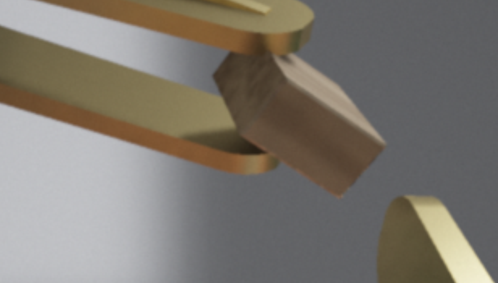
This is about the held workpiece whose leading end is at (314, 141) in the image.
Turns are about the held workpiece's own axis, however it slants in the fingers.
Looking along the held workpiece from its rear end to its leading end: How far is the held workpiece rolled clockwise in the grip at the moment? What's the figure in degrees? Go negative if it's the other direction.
-32
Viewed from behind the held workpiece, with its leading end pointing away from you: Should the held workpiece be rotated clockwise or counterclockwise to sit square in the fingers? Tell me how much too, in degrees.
clockwise, 32°
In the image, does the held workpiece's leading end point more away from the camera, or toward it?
toward
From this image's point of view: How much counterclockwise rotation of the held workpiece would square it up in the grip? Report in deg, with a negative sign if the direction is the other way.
32
